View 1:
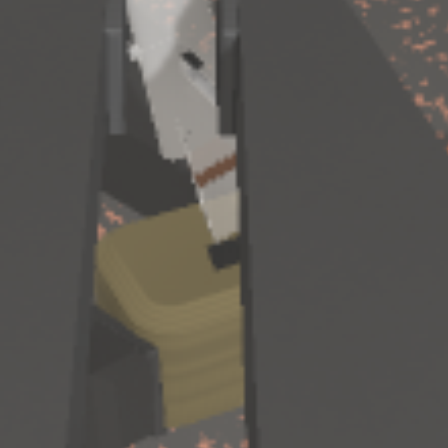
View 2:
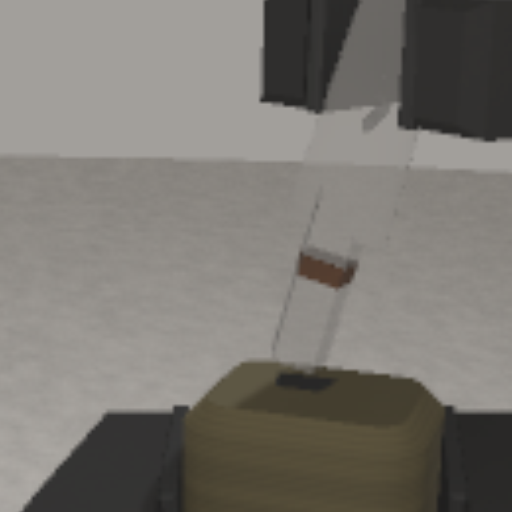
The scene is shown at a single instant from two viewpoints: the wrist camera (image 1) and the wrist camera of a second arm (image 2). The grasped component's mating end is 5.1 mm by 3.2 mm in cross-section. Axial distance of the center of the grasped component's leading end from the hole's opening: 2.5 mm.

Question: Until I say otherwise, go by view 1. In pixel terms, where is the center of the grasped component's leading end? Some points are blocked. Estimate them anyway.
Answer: [228, 222]
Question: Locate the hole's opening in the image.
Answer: [232, 251]
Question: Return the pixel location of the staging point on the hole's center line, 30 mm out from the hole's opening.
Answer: [242, 5]
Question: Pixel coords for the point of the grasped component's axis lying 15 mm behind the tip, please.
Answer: [199, 118]
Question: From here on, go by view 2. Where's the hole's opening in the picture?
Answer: [303, 382]
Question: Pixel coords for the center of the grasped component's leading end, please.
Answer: [294, 361]
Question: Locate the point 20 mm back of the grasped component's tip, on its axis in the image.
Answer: [360, 150]
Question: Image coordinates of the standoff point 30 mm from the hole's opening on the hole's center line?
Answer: [318, 48]
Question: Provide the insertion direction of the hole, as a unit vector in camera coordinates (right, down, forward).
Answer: [-0.05, 0.91, 0.41]
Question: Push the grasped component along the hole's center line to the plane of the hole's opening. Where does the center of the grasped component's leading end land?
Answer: [293, 387]
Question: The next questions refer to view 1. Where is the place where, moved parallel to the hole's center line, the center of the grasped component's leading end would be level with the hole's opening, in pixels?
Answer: [228, 240]
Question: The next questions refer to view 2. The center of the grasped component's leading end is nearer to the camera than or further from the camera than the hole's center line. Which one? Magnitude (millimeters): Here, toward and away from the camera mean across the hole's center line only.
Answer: 1.5 mm nearer
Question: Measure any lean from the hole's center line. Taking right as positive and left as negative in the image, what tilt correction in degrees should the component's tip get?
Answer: 14°
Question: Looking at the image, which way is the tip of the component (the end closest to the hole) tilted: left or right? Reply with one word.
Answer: left
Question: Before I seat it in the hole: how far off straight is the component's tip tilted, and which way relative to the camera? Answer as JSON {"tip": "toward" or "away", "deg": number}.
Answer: {"tip": "away", "deg": 4}
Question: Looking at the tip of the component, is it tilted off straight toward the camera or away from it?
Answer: Away
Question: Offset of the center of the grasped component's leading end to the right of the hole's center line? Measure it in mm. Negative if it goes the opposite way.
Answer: -0.8
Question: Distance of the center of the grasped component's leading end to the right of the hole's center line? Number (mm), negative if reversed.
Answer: -0.8
